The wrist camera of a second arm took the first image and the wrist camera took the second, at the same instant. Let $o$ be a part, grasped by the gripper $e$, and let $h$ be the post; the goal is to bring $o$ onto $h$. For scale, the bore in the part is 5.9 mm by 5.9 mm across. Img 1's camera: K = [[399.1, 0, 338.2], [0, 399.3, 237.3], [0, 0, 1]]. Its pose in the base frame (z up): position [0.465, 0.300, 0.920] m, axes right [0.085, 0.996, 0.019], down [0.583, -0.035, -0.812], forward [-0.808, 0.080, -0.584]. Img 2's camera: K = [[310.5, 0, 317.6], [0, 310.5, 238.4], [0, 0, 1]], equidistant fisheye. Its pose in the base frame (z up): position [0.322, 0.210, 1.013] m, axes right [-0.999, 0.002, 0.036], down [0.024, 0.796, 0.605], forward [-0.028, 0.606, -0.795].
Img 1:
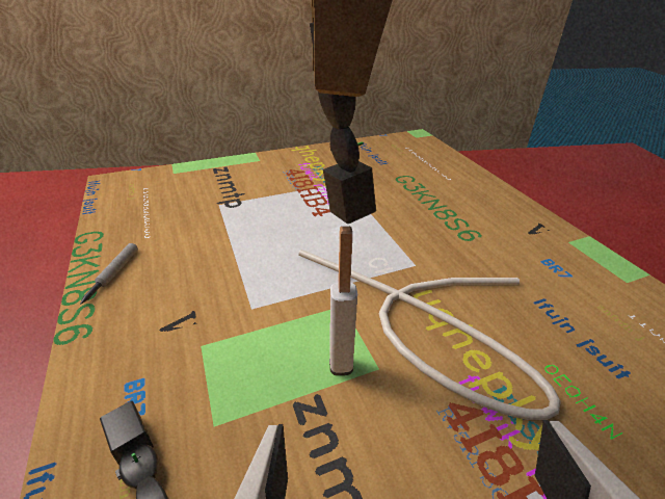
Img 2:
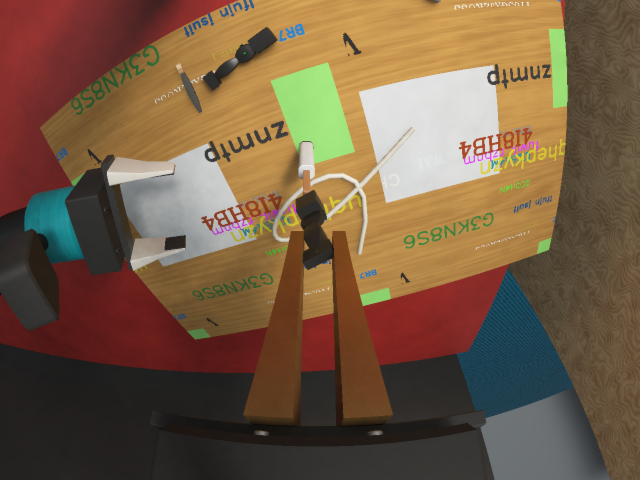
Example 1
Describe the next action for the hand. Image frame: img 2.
Swing the part's back end 2.9° to the left and 8.7° further from the camera, pivoting on its leading end. Twist it 27.2° clockwise, as seen from its back end. Shift the part 2.0 mm to the left and 2.9 mm nearer to the camera. Then slide it straight on.
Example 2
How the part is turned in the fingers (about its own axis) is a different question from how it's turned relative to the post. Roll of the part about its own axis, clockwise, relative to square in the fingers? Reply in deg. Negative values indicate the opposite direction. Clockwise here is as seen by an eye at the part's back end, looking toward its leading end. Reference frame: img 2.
-27.8
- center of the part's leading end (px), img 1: x=352, y=211
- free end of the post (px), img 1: x=346, y=228
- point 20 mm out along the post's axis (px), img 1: x=347, y=187
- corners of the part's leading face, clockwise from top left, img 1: x=329, y=211, x=357, y=199, x=377, y=211, x=347, y=225
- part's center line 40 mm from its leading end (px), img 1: x=340, y=119
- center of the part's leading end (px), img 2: x=309, y=203
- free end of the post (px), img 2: x=306, y=194
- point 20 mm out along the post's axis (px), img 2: x=306, y=209
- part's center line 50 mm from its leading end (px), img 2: x=315, y=237
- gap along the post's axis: 7.2 mm
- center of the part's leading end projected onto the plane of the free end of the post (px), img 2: x=309, y=198
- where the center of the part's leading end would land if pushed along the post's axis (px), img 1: x=352, y=225
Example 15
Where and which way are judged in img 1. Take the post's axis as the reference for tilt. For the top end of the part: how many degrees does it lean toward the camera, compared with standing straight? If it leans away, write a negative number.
-1.8°
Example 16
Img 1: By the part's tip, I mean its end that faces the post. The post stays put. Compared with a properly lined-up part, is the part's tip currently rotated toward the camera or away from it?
The tip is rotated 1.8° toward the camera.
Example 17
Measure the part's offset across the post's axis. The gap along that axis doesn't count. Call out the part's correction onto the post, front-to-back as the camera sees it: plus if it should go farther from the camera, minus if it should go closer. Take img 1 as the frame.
-2.3 mm
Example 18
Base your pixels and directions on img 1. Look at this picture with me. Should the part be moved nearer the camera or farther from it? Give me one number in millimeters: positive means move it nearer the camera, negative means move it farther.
+2.3 mm
